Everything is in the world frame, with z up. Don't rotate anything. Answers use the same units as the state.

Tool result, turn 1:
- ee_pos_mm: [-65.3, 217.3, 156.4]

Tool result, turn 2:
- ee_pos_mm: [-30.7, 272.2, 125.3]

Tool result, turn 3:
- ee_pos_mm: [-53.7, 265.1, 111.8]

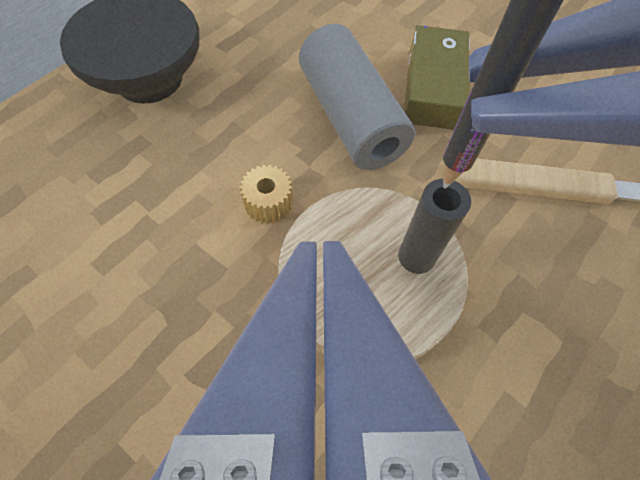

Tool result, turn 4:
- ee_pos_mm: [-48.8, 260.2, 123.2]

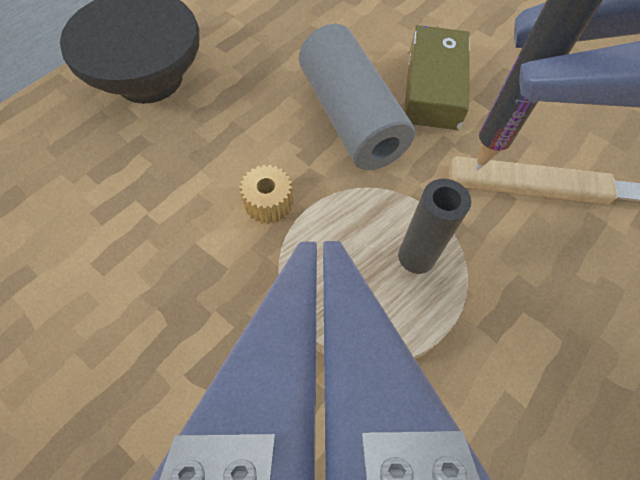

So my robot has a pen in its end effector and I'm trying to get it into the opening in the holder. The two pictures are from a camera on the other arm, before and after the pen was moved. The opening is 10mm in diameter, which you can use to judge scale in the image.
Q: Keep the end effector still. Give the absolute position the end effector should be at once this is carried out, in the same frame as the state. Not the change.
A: [-48.8, 260.2, 123.2]
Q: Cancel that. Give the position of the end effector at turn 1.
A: [-65.3, 217.3, 156.4]
